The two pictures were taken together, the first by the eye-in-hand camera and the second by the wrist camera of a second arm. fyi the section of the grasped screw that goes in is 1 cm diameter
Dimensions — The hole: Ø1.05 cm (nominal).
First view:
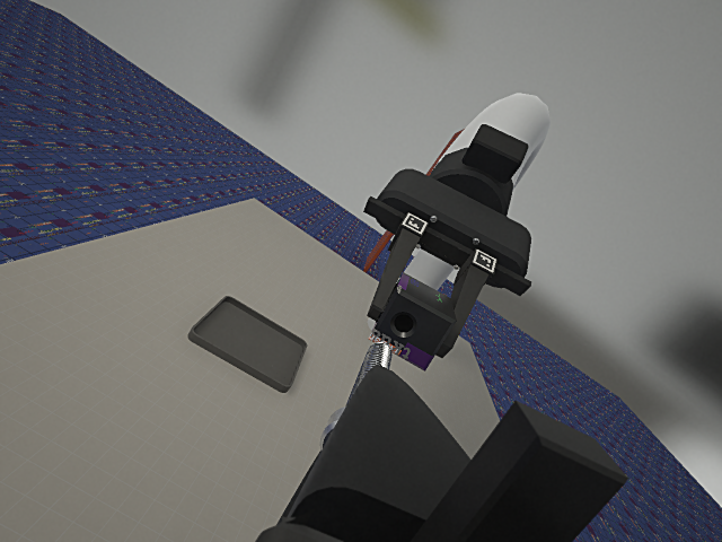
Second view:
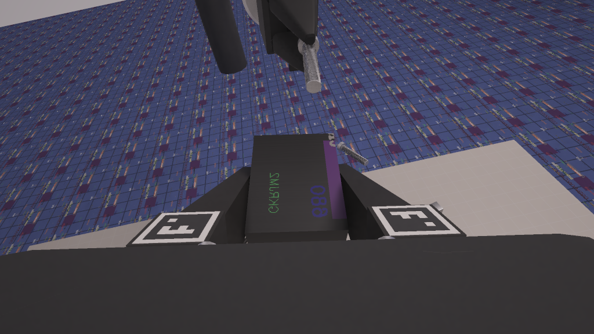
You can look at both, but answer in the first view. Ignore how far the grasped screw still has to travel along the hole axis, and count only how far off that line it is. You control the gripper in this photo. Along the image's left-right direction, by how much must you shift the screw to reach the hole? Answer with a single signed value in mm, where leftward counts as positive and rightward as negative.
-7 mm

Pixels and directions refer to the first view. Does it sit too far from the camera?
No.

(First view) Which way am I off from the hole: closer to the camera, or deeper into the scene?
Closer to the camera.
